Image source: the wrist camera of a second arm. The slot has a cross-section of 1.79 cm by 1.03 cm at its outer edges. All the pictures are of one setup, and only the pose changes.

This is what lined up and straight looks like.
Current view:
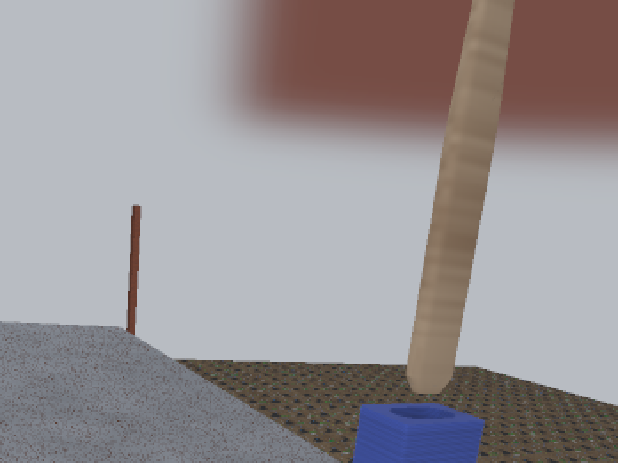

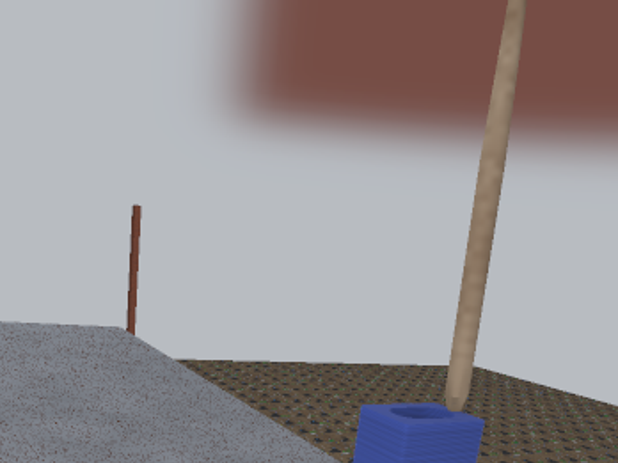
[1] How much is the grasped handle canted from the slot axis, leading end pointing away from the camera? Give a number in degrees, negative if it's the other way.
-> -1.6

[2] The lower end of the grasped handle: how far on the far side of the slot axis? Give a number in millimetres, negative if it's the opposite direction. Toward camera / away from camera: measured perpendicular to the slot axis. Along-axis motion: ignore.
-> +9.7

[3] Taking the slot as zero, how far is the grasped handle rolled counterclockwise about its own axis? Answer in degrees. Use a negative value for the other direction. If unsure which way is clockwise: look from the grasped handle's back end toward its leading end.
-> +40.3

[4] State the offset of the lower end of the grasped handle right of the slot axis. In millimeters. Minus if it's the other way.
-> +7.4
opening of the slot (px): (422, 412)
